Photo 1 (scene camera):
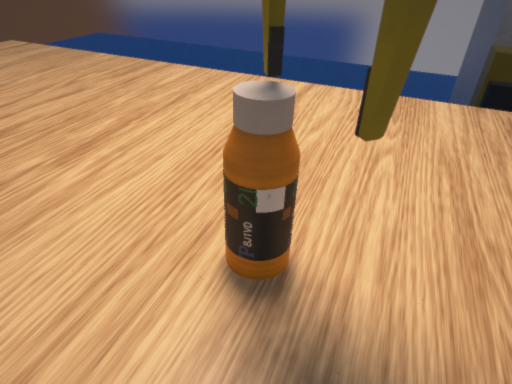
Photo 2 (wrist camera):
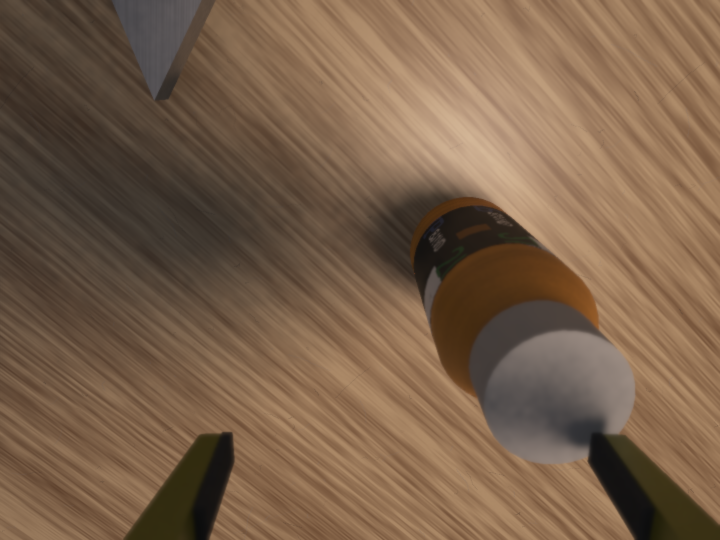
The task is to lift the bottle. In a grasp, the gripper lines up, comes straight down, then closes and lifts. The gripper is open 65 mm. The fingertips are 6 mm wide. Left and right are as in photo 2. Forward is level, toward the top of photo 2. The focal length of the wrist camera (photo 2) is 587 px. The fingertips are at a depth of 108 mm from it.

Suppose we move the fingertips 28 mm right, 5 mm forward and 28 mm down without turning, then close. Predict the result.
It's held firmly, and lifts cleanly.

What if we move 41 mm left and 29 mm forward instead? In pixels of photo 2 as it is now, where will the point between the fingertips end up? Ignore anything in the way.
(172, 299)

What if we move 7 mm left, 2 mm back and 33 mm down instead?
(371, 371)

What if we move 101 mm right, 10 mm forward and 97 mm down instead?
(687, 250)

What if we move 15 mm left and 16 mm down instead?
(330, 401)
